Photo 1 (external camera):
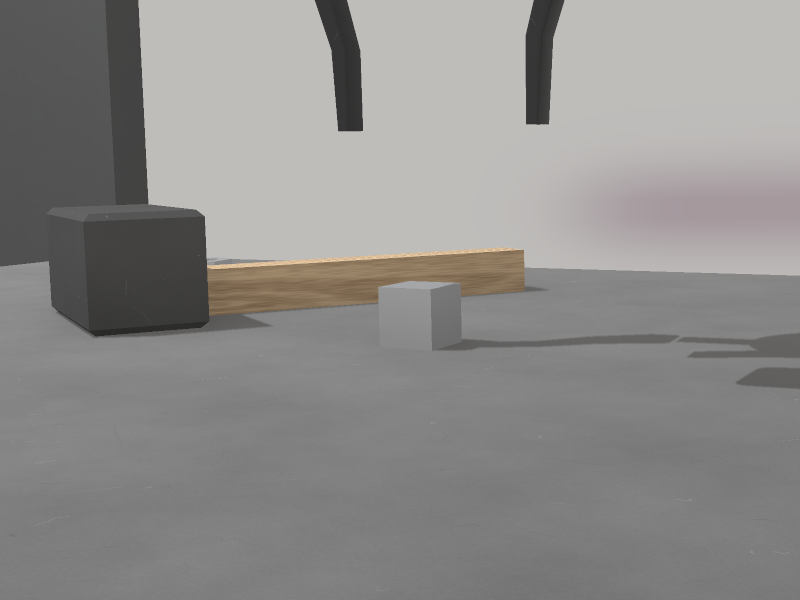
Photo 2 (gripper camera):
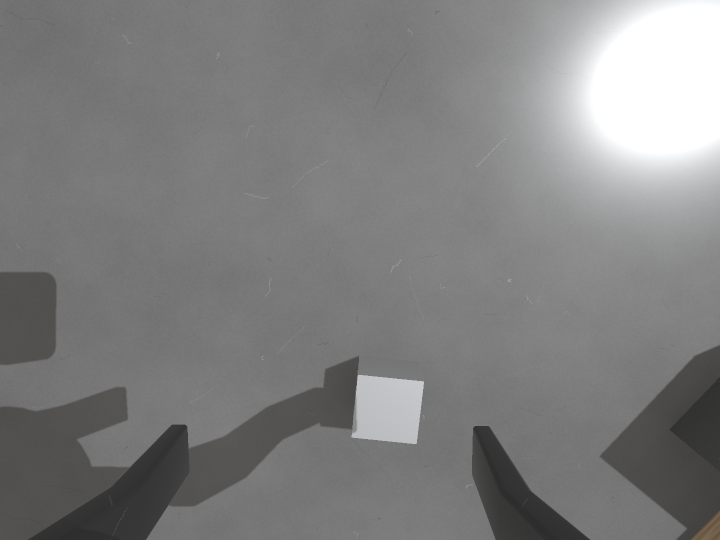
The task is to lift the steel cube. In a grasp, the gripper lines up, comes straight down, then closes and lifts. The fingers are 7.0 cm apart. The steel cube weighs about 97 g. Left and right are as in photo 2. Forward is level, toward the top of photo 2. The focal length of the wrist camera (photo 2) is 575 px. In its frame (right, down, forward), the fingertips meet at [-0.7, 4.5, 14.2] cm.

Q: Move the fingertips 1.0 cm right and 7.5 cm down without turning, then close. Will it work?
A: Yes

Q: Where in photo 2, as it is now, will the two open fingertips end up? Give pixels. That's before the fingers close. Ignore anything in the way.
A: [278, 361] and [465, 362]

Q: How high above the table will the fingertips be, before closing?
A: 0.8 cm

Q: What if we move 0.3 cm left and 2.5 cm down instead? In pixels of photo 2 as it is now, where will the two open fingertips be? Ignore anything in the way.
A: [203, 410] and [445, 412]

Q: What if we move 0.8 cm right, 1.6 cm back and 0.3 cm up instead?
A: [218, 516] and [504, 519]
